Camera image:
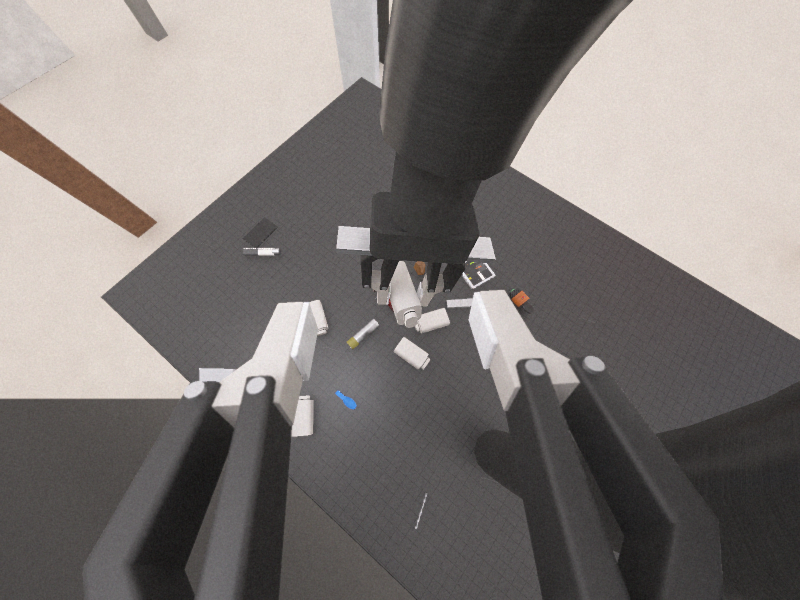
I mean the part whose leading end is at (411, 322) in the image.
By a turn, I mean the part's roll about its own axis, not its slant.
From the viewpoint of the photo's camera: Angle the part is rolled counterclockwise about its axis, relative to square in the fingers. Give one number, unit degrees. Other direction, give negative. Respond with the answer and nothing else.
+10
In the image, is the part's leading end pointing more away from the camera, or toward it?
Toward
